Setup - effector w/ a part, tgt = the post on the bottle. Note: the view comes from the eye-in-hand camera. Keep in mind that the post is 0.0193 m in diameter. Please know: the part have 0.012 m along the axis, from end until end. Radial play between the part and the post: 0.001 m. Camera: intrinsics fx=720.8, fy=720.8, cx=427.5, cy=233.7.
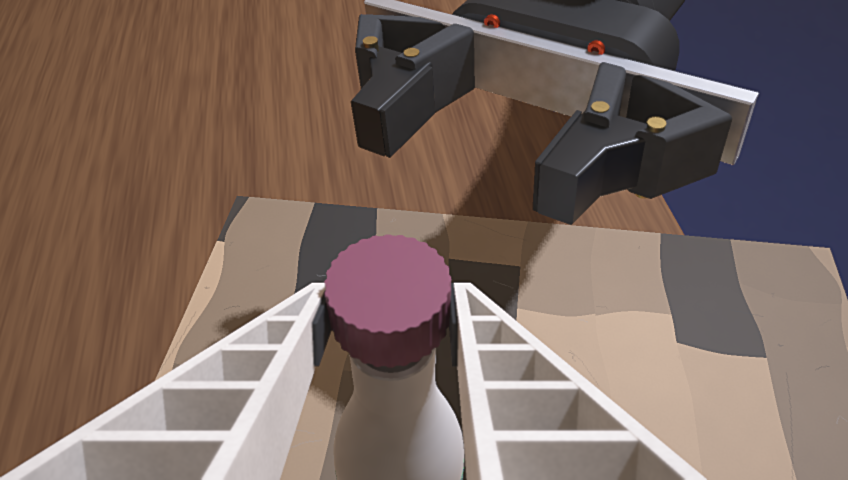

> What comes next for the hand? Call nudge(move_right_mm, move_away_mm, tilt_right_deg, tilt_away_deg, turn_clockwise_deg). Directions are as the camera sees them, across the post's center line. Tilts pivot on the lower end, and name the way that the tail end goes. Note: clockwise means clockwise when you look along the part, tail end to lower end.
nudge(0.0, 0.4, 0, 0, 0)
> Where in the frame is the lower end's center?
(390, 316)
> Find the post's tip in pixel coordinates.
(392, 342)
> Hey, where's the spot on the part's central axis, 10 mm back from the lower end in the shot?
(388, 286)
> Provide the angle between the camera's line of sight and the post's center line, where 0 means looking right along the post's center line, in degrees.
35°
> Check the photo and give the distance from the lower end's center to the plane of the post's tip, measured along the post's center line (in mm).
10.1 mm
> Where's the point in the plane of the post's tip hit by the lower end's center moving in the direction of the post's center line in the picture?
(392, 343)
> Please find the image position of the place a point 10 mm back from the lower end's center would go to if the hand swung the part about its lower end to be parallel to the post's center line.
(388, 286)
